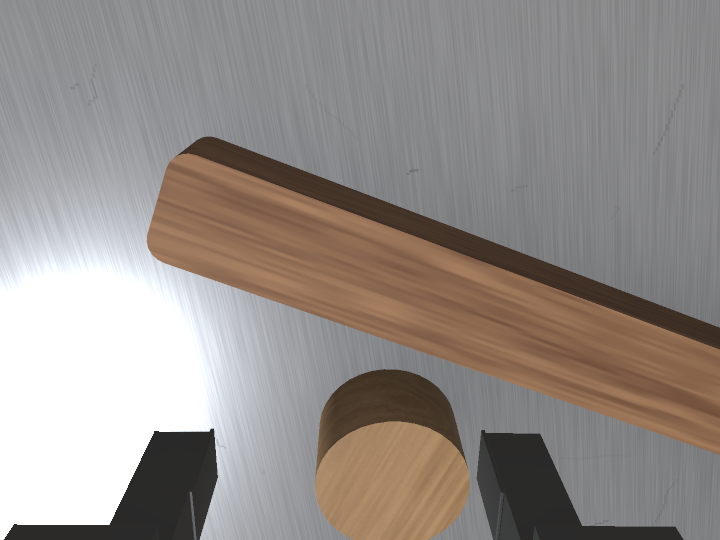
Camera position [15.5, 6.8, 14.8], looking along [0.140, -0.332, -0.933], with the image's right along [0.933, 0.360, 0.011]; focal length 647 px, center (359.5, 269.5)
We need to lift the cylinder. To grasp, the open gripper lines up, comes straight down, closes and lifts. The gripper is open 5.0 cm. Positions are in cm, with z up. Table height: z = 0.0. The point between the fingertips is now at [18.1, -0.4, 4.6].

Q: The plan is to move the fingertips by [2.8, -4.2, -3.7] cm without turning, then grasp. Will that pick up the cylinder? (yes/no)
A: no

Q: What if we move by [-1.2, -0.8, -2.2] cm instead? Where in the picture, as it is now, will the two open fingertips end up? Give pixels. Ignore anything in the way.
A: [175, 404] and [398, 406]

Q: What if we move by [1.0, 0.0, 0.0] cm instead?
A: [264, 467] and [524, 469]
